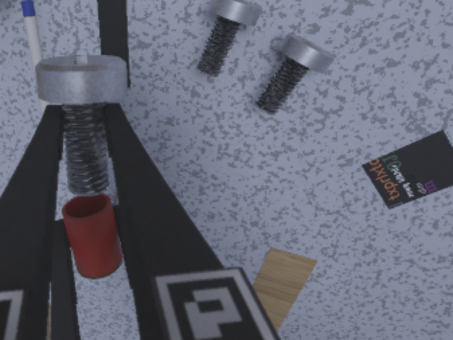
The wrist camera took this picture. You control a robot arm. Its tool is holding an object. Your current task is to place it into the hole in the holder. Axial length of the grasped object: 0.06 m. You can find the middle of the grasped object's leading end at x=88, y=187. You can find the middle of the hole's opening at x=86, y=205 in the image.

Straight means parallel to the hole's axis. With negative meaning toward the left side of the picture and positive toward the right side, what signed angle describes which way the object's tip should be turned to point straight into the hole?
+8°

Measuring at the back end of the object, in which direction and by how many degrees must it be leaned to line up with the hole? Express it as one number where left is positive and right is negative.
+8°

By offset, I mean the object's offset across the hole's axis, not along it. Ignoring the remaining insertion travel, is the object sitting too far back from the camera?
No.
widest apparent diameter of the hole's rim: 43 px
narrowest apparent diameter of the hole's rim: 21 px
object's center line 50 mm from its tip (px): x=82, y=82
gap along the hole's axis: 11 mm
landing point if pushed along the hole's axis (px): x=93, y=207
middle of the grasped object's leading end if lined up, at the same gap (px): x=81, y=184
